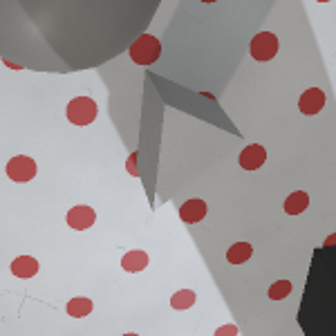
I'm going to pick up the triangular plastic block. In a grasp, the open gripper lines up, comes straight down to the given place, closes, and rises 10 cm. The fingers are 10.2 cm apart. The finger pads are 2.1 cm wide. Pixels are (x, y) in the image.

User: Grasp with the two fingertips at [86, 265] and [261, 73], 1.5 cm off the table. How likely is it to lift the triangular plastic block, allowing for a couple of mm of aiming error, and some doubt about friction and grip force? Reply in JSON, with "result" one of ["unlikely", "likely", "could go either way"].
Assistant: {"result": "could go either way"}
